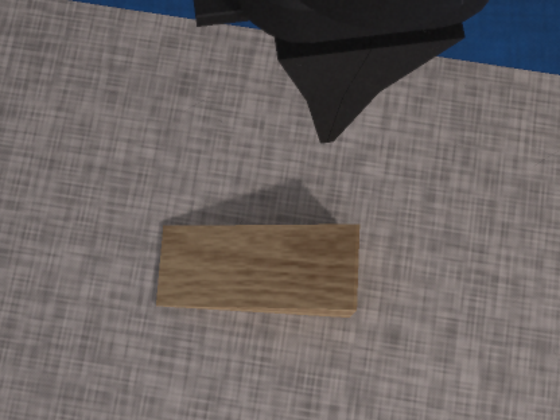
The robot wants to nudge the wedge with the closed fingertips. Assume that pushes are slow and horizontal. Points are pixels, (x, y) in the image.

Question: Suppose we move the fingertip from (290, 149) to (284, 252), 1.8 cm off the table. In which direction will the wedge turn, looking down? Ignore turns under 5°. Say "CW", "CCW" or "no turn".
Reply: no turn
